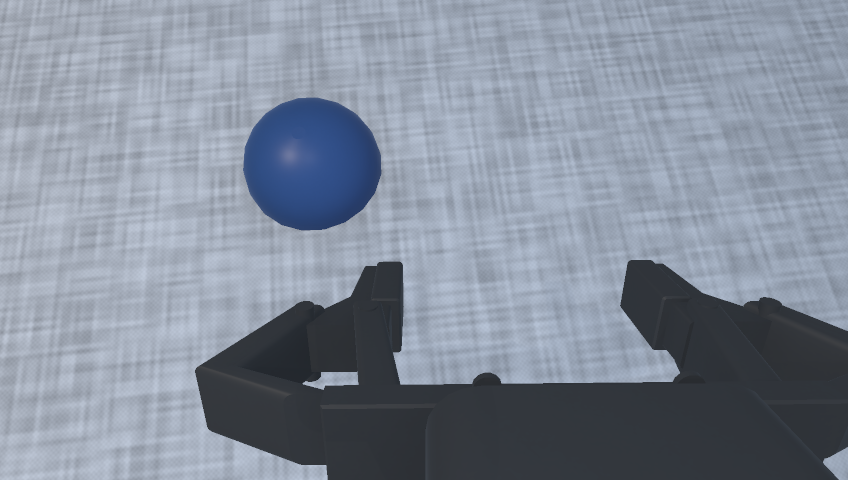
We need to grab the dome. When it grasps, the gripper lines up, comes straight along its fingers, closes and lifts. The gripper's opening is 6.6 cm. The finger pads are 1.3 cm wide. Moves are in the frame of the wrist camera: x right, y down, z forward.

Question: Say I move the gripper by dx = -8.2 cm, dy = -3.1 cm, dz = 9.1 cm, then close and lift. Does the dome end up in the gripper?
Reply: No.

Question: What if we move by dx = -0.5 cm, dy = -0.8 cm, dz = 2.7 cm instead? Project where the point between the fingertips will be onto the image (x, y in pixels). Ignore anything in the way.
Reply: (484, 255)

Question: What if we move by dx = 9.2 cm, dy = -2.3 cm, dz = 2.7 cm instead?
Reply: (756, 212)

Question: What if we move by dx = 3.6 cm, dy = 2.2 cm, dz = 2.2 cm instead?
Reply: (605, 343)
